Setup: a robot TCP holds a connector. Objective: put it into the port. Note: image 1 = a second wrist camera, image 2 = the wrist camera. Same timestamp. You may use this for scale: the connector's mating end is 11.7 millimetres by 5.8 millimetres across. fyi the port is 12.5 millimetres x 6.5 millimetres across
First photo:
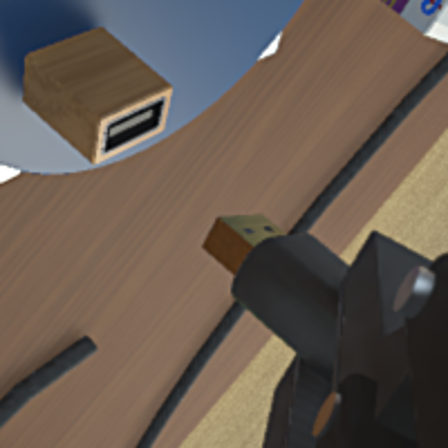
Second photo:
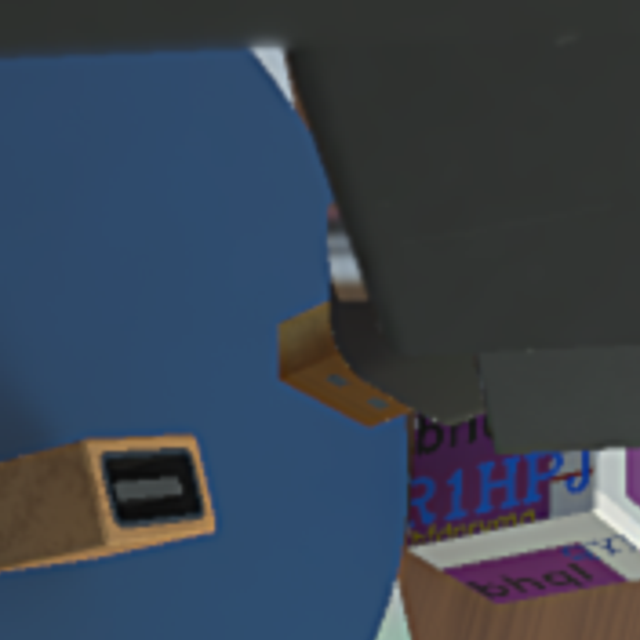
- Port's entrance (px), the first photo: (134, 125)
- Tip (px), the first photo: (232, 229)
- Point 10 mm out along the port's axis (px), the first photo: (175, 161)
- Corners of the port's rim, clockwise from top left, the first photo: (107, 124), (164, 98), (158, 126), (103, 153)
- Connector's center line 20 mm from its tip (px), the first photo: (324, 309)
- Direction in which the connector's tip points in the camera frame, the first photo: [-0.73, -0.61, 0.31]
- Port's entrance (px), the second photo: (154, 487)
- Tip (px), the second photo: (323, 377)
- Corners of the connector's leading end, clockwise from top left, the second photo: (276, 322), (368, 375), (368, 430), (275, 380)
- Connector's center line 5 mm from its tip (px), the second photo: (365, 360)
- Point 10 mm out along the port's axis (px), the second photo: (229, 468)
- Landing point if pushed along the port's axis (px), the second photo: (91, 440)
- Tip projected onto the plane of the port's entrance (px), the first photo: (104, 118)
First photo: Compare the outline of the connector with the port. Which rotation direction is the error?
Clockwise
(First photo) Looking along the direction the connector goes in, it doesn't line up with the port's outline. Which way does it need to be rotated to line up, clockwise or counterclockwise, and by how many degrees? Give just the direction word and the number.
counterclockwise 25
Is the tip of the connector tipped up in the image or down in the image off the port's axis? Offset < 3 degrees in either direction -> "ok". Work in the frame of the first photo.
ok
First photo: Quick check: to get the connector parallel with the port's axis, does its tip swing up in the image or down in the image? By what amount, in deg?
Up, 1 degree
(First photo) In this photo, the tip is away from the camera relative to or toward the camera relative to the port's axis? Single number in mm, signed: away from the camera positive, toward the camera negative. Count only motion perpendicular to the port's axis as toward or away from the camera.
-8.5
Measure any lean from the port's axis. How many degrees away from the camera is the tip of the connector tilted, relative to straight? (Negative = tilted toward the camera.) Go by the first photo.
7°
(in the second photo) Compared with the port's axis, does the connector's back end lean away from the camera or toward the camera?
Toward
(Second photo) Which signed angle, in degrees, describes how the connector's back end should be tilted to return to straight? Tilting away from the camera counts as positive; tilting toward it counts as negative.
+3°
